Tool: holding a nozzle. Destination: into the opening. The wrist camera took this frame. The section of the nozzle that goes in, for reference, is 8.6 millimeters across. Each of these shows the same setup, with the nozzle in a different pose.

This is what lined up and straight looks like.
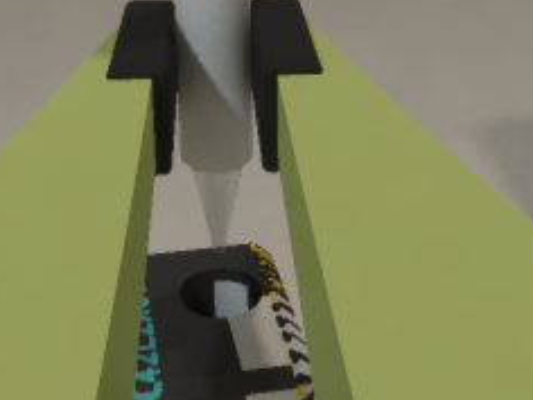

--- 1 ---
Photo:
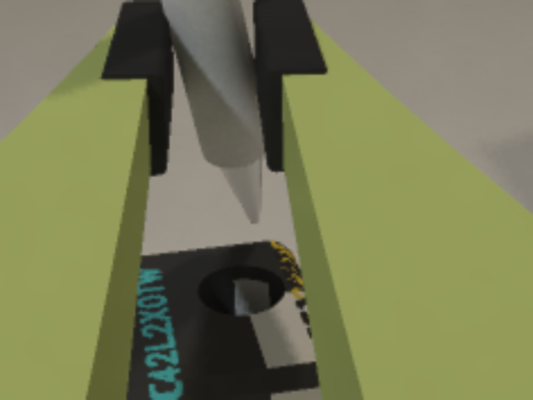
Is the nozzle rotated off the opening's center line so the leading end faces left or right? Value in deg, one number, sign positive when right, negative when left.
+9
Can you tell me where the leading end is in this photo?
(255, 220)

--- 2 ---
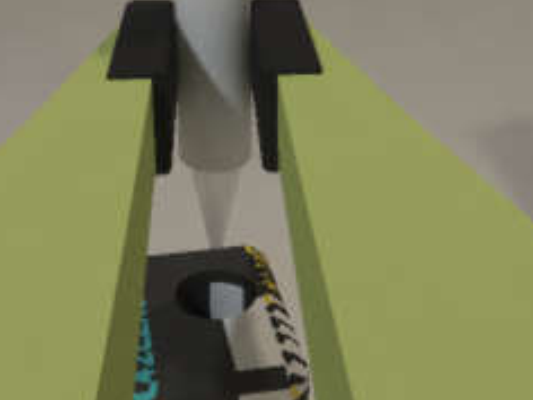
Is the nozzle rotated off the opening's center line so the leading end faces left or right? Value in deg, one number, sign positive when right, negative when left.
-1
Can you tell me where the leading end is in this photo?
(216, 250)

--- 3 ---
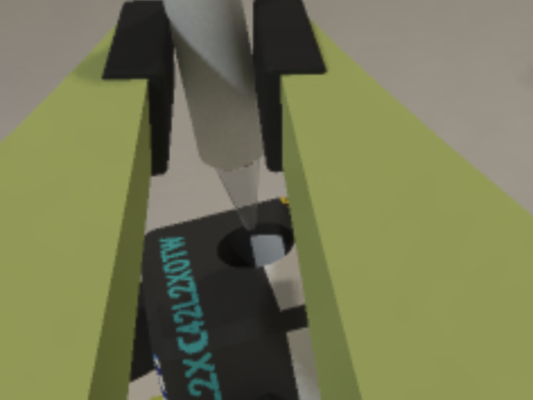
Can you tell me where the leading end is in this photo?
(250, 226)

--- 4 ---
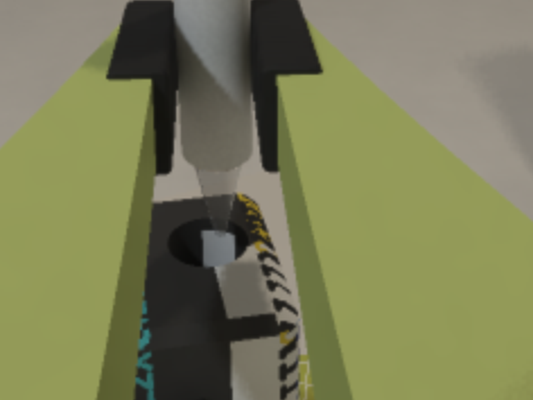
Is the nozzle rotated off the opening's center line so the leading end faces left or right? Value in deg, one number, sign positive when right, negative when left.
0
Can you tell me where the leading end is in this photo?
(220, 233)

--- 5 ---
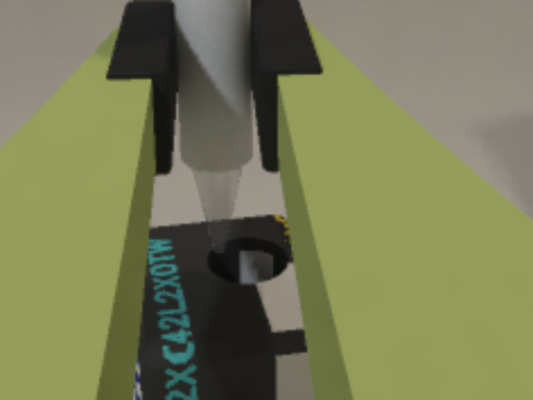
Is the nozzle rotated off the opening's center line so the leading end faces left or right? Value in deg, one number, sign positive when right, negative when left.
0
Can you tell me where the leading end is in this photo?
(219, 250)

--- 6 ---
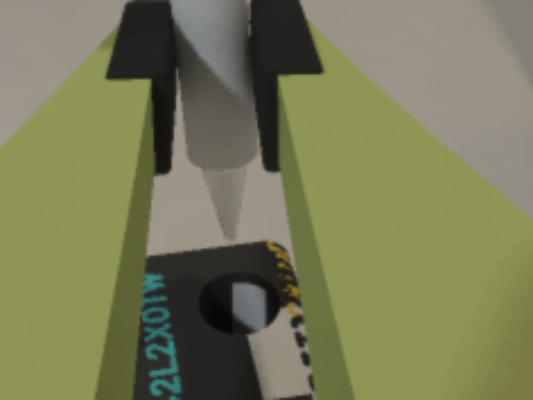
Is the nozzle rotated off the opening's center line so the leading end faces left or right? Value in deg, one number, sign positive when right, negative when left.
+3
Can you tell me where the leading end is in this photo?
(230, 237)

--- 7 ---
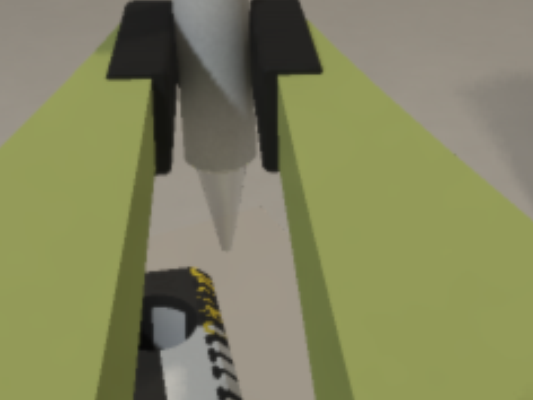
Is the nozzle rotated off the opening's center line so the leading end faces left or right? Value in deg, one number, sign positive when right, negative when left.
+2
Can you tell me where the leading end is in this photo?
(226, 248)
